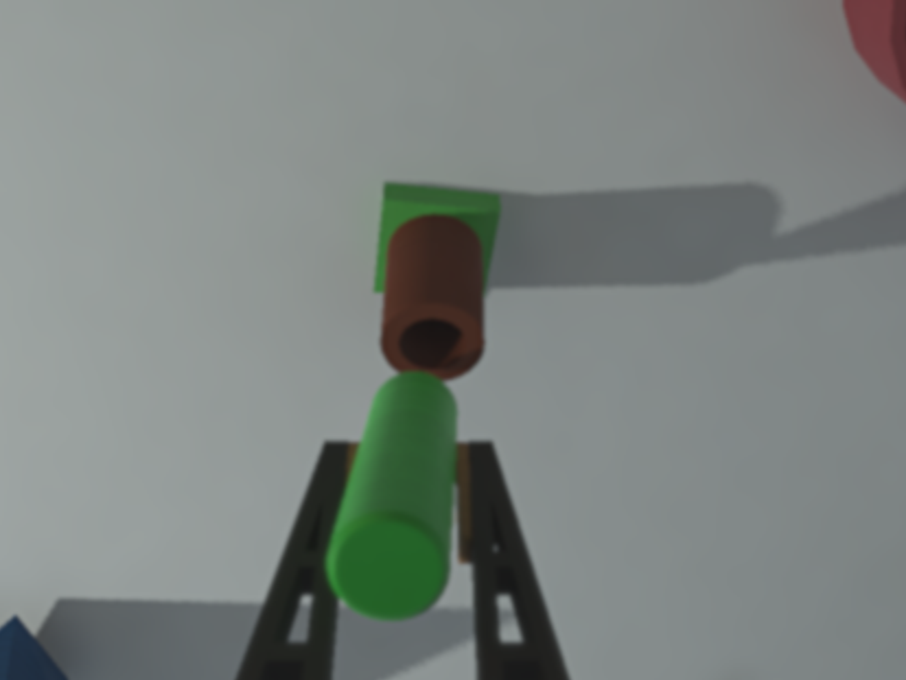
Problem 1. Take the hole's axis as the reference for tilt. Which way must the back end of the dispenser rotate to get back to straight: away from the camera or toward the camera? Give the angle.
Away from the camera, 26°
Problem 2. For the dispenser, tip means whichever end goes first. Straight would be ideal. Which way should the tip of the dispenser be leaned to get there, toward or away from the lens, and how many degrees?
Toward the lens, 26°
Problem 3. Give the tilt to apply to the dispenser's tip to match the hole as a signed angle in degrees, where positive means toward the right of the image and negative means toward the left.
-2°
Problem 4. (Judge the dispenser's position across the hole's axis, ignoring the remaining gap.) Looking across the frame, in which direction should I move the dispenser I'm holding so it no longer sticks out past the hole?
To the right.
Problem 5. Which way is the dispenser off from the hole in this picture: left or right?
left
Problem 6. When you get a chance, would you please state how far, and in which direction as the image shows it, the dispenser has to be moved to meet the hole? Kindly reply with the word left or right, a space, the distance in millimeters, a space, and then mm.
right 2 mm
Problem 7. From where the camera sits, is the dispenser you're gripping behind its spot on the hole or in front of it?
Behind
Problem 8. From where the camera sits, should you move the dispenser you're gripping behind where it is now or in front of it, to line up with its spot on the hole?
In front
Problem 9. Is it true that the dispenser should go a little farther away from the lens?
No
